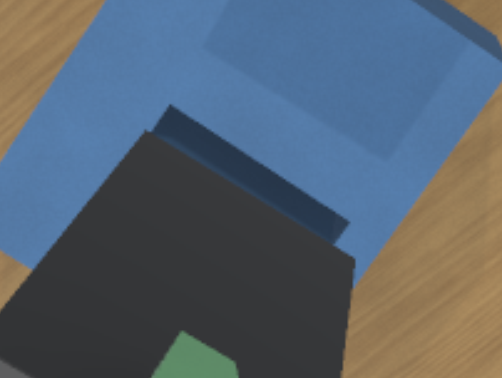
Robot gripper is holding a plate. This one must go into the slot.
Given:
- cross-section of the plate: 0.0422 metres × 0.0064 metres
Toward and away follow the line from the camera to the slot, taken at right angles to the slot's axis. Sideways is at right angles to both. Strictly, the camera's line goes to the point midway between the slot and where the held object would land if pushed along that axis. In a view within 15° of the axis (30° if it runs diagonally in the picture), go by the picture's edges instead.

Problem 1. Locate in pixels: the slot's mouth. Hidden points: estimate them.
(251, 178)

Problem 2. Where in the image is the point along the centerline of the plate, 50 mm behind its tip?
(197, 318)

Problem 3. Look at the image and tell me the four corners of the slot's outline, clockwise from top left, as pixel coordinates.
(169, 103), (350, 222), (329, 250), (149, 133)

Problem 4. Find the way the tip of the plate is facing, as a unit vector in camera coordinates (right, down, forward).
[-0.01, -0.21, 0.98]

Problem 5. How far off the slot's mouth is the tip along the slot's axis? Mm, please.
39.0 mm

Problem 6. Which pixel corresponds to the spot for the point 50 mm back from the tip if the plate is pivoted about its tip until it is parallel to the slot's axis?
(203, 317)

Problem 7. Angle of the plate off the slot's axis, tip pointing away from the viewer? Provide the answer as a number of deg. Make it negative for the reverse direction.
0

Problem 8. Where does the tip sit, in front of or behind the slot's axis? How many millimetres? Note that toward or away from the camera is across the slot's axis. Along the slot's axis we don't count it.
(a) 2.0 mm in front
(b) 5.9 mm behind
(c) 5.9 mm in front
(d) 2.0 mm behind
c

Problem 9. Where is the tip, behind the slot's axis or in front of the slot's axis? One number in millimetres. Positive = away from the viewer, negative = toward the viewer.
-5.9

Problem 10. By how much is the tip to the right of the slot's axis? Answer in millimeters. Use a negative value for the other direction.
0.5

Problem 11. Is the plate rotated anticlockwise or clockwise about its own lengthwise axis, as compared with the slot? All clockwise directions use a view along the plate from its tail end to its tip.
Anticlockwise

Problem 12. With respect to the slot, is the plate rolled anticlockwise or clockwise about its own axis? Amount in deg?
Anticlockwise, 2°
